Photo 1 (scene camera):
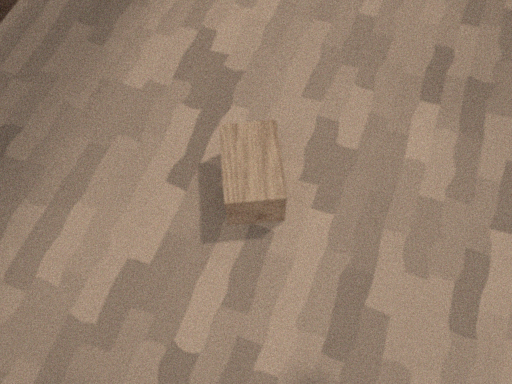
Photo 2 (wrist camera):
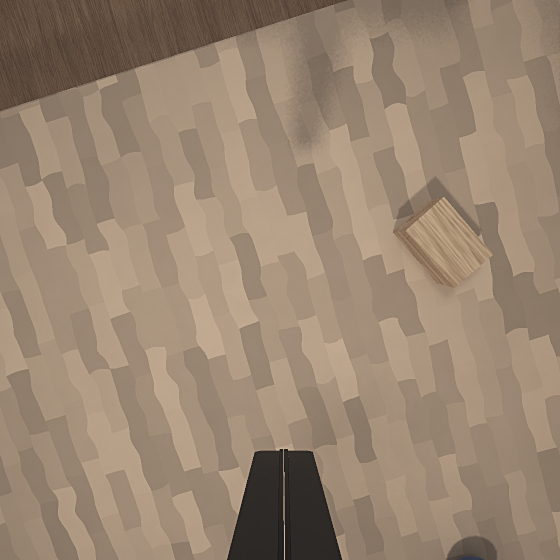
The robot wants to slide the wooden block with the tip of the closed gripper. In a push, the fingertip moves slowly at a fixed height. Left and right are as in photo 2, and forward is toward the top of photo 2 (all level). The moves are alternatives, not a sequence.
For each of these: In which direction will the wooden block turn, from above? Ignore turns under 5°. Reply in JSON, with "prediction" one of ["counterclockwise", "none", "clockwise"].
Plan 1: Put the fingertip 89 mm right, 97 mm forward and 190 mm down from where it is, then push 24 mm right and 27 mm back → {"prediction": "clockwise"}
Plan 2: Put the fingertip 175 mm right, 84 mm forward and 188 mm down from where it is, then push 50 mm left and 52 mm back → {"prediction": "clockwise"}
